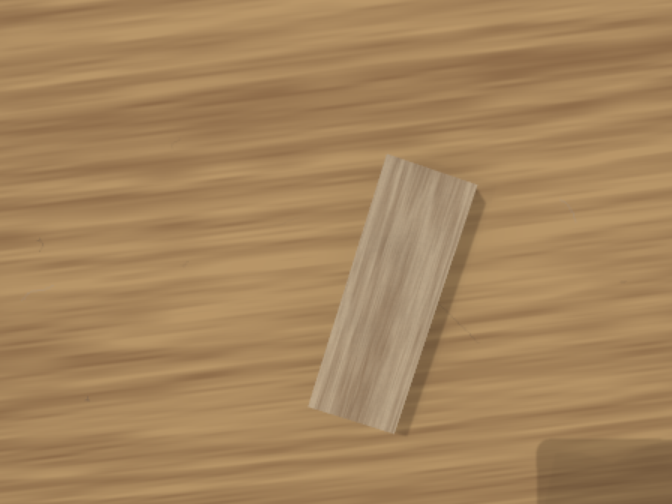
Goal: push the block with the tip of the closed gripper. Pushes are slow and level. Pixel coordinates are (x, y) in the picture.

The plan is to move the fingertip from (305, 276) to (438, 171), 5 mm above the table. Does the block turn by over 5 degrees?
Yes.
